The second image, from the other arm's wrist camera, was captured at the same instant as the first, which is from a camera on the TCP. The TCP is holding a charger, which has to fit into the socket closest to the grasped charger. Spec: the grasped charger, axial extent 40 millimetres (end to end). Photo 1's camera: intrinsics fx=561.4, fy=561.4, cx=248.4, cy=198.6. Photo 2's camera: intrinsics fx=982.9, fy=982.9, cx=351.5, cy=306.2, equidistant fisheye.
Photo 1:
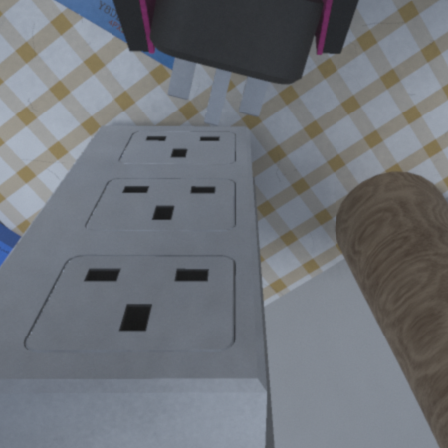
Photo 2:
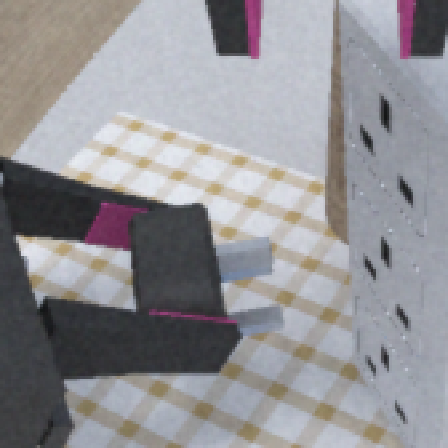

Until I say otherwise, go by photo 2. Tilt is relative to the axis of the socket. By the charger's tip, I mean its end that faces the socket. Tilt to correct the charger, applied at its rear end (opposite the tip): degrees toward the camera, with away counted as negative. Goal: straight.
9°
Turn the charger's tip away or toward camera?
away
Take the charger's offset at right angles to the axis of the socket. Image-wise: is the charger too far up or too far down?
Too far up
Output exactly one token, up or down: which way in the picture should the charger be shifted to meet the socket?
down
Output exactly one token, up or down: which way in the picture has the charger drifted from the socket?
up
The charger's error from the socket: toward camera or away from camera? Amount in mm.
Away from camera, 8.4 mm.
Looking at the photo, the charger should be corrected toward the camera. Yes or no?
Yes
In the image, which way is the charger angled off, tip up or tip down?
Tip down
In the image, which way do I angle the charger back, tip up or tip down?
Tip up
